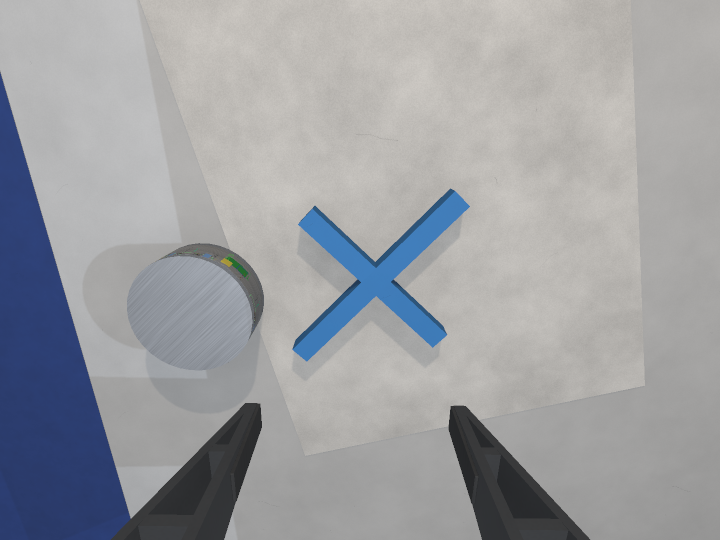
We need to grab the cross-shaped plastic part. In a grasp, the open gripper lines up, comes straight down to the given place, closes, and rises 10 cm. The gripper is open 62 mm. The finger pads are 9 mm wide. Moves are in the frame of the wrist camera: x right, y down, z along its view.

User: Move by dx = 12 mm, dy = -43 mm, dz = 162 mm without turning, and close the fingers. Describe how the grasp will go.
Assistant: It's held firmly, and lifts cleanly.

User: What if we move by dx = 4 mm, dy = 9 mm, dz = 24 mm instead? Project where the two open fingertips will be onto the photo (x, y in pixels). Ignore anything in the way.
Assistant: (286, 416) and (445, 418)

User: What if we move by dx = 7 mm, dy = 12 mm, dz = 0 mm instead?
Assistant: (284, 452) and (471, 454)
